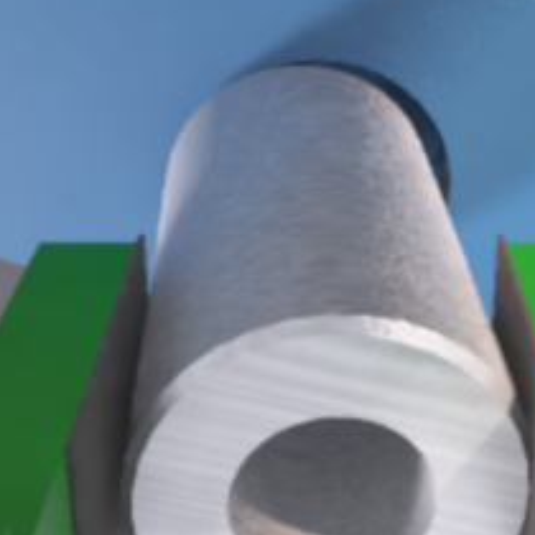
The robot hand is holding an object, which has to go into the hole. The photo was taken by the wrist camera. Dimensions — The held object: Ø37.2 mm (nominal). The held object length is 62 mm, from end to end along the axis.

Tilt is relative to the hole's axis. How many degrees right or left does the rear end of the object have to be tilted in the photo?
4.1° left.
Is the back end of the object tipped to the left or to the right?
right
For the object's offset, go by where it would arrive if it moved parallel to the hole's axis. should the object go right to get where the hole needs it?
yes
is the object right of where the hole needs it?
no
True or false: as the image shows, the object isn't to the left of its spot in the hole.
False
